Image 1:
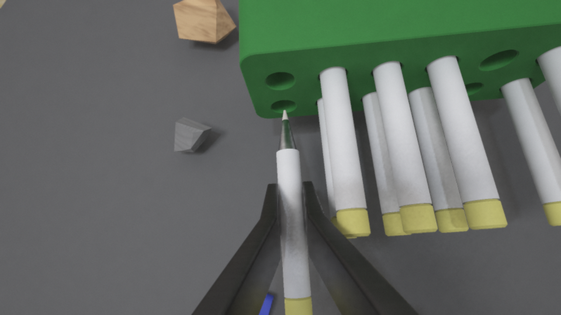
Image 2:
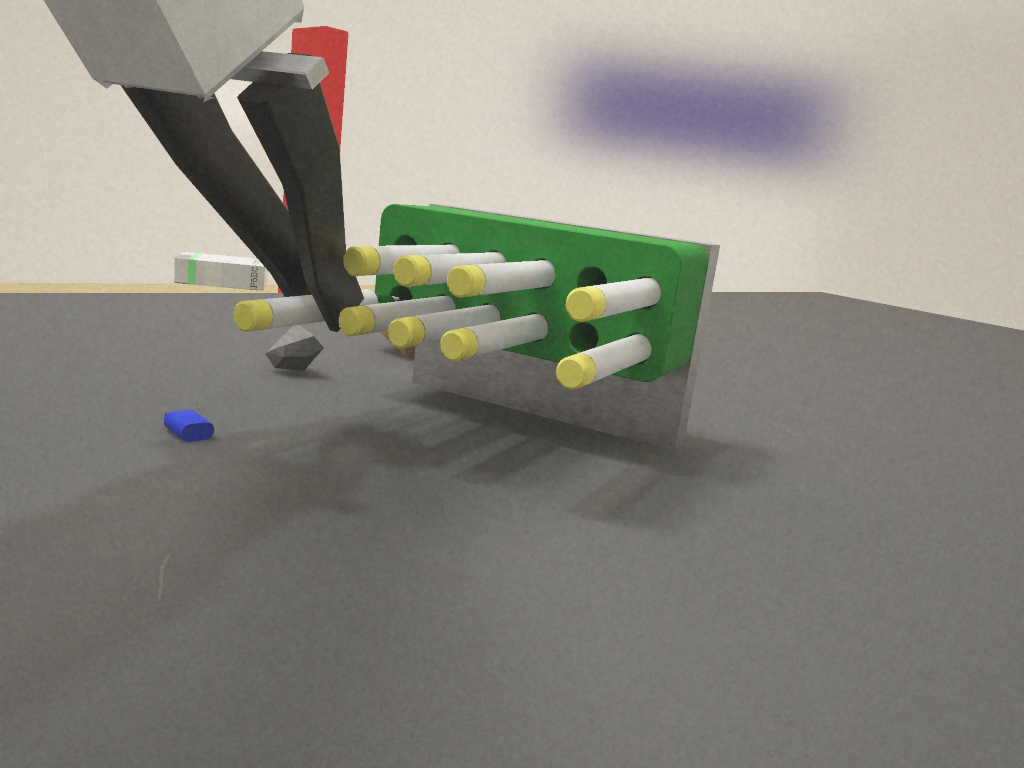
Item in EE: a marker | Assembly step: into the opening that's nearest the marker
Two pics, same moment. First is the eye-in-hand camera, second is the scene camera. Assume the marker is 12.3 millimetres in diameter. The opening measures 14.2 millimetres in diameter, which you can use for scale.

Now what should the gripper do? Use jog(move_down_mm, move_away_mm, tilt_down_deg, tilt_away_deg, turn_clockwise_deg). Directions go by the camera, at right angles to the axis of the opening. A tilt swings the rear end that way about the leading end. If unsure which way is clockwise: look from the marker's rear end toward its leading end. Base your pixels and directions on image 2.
jog(0.5, 0.6, 0, 0, 0)
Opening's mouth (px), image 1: (283, 106)
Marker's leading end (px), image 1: (284, 110)
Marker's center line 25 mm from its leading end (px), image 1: (287, 151)
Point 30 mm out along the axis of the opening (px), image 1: (287, 156)
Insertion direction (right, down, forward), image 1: [-0.06, -0.95, 0.31]
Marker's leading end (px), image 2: (398, 298)
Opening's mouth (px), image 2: (400, 299)
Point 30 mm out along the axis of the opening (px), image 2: (364, 303)
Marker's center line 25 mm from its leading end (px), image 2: (368, 302)
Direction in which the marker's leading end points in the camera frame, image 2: [0.46, -0.16, 0.88]
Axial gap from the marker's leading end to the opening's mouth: 2.8 mm
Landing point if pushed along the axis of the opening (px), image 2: (401, 298)
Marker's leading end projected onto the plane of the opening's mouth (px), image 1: (284, 106)
